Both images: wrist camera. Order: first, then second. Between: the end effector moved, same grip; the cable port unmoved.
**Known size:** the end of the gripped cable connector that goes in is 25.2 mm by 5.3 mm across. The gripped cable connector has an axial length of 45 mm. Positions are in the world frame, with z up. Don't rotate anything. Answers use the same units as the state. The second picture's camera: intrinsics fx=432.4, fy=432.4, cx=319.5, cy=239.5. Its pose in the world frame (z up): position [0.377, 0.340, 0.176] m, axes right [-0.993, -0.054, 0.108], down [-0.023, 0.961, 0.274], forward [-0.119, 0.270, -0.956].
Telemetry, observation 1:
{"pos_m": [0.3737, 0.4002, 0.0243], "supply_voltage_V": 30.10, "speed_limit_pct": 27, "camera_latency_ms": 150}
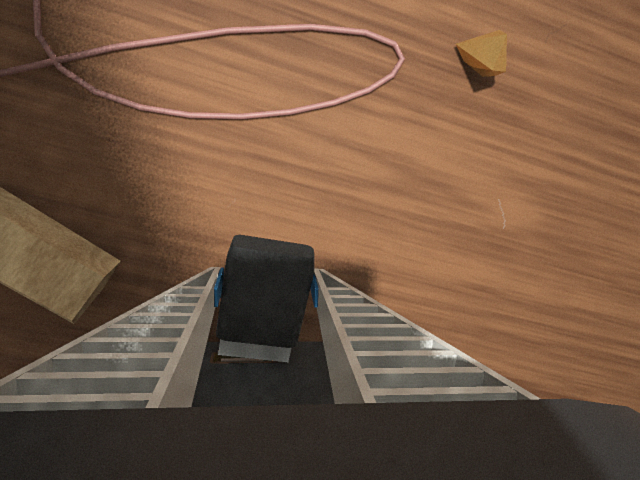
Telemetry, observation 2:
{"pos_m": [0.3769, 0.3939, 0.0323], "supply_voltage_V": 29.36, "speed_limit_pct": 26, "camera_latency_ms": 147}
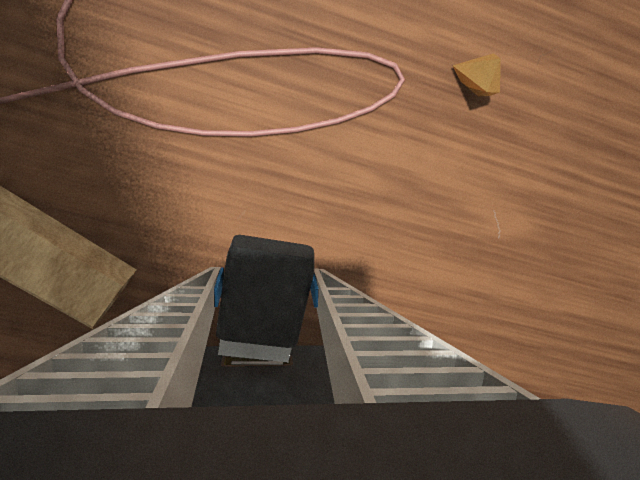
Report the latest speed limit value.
26%
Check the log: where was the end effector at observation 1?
[0.3737, 0.4002, 0.0243]
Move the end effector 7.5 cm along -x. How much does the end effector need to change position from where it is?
[-0.0750, 0.0000, 0.0000]
